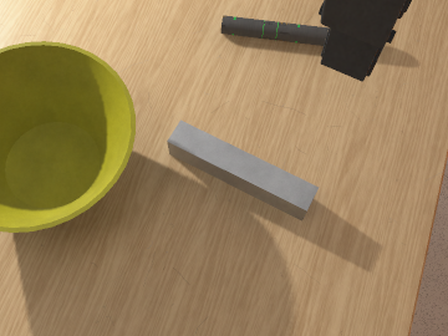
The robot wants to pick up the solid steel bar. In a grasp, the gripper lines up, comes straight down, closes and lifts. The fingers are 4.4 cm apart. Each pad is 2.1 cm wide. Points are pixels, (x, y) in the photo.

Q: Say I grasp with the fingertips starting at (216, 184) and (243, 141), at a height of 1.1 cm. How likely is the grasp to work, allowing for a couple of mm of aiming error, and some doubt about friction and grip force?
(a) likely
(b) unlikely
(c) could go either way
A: a
